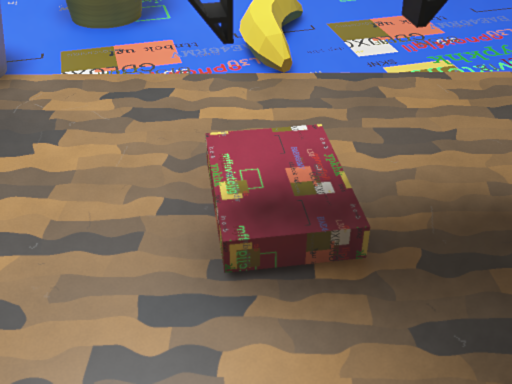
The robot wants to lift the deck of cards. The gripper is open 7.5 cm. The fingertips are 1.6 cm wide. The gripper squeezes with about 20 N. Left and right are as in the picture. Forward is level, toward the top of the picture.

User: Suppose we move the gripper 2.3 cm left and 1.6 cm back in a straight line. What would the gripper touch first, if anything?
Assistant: Nothing
